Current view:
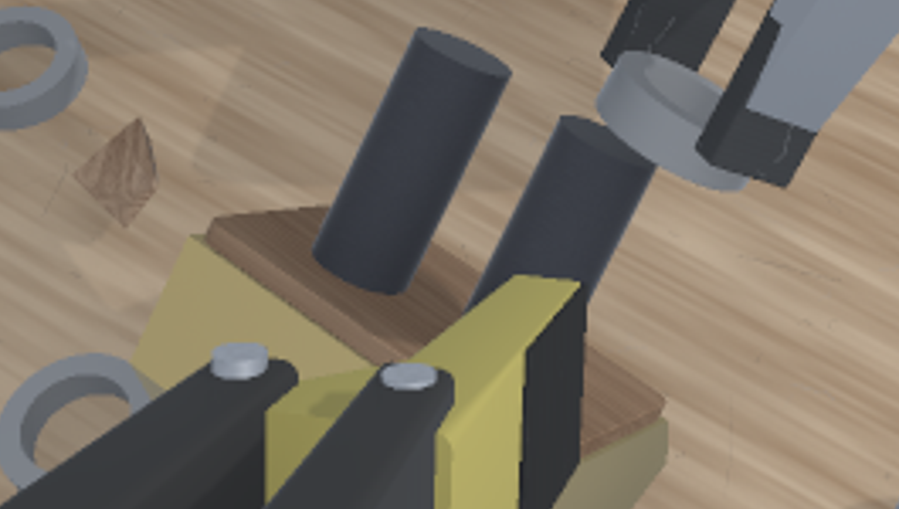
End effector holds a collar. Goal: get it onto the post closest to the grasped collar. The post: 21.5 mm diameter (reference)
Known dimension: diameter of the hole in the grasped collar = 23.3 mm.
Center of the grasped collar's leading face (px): (670, 142)
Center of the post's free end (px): (609, 140)
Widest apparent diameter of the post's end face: 110 px
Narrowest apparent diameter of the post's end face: 25 px
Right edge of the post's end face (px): (658, 165)
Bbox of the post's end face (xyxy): [560, 114, 658, 167]
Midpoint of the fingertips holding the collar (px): (689, 119)
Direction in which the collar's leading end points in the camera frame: [-0.50, 0.84, 0.22]
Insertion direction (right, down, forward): [-0.45, 0.88, 0.13]
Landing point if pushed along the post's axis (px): (657, 168)
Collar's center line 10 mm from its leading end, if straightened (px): (693, 96)
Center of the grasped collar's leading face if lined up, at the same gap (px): (622, 115)

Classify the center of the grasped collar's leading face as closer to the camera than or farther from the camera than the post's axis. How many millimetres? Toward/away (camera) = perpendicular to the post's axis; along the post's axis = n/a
Can't tell exactly from this view: somewhere between 13.0 mm closer and 1.0 mm closer. A closer look or another angle would help.

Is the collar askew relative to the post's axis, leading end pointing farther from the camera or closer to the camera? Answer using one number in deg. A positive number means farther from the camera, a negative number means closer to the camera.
5.3

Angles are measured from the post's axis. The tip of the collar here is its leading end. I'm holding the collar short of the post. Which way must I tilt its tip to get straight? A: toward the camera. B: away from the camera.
A

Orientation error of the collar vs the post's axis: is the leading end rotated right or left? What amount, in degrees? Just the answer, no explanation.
Left, 3.6°

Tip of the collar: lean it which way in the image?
Right
